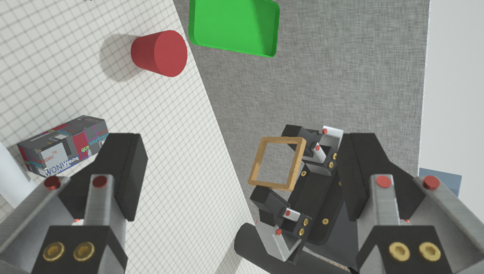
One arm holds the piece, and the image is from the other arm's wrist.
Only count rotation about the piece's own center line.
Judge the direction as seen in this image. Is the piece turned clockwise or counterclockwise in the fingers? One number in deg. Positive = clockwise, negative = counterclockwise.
-7
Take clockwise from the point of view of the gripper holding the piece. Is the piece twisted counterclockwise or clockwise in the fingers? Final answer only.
Clockwise
